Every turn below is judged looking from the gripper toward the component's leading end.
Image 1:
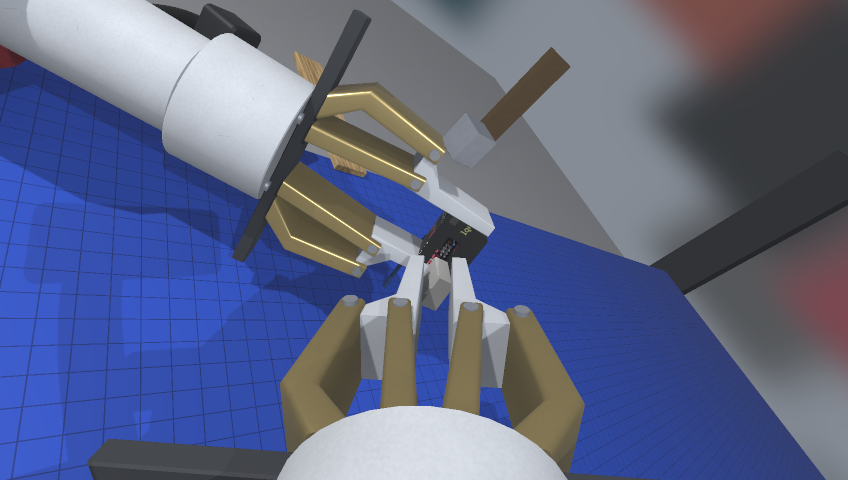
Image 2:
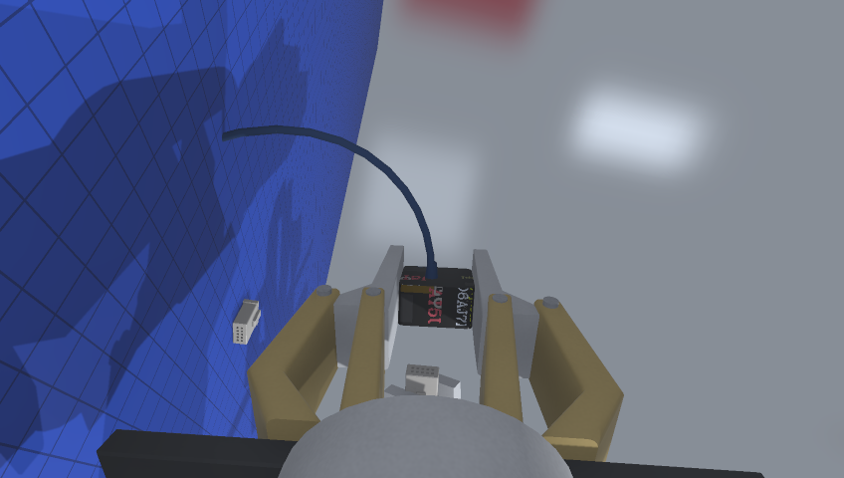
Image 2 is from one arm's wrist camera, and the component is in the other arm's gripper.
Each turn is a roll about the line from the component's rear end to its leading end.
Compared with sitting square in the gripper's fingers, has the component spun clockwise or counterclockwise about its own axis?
clockwise
